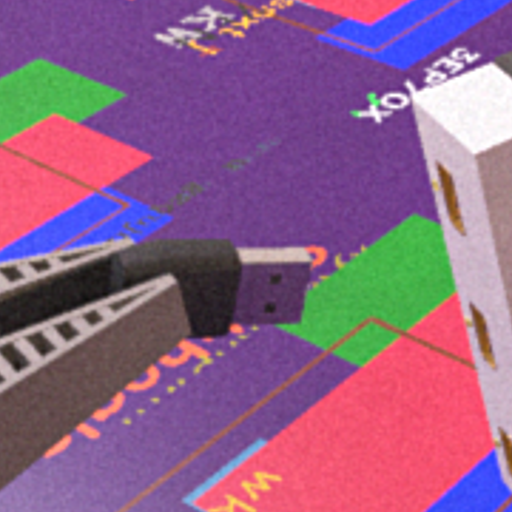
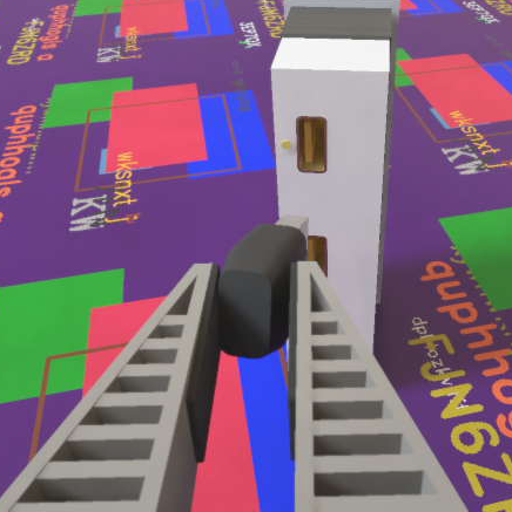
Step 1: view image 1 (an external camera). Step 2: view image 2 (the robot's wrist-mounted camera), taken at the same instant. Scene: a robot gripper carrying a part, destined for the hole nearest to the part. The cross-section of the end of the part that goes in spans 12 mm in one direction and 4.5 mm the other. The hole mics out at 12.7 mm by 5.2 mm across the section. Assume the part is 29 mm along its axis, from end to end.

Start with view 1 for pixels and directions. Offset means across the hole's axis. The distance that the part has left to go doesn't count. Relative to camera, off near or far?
Far
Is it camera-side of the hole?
No.
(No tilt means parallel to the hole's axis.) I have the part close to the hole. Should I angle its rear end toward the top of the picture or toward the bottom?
Bottom
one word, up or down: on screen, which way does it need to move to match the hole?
up
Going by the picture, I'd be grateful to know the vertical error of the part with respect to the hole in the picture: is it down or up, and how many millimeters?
Down, 3 mm
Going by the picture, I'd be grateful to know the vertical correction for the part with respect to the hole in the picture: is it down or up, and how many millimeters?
Up, 3 mm
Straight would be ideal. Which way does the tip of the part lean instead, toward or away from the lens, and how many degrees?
Away from the lens, 10°
